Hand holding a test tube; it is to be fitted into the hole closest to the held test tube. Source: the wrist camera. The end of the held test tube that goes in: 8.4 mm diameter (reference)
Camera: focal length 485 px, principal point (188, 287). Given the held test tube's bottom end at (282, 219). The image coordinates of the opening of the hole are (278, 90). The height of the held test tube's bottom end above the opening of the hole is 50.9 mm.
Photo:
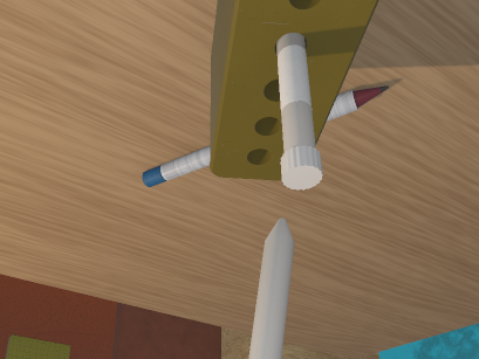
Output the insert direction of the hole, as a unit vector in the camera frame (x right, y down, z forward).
[0.03, -0.91, 0.41]
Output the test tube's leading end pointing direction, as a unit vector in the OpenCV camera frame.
[0.18, -0.92, 0.34]
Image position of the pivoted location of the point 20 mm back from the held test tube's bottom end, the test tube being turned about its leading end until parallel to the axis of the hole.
(286, 282)
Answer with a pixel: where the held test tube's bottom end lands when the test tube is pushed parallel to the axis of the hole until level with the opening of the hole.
(274, 90)
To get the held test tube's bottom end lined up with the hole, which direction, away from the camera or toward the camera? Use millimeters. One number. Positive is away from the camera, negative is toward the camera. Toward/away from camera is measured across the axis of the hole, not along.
+0.3
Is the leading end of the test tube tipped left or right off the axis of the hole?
Right
